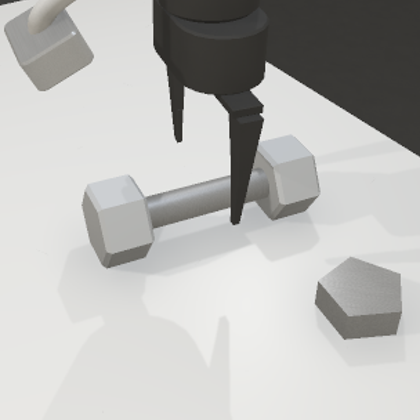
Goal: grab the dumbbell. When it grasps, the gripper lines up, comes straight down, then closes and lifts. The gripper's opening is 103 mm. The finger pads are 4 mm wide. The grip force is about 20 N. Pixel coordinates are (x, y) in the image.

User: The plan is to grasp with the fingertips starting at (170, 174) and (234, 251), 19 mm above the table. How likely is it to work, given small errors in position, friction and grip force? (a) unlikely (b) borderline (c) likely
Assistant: c
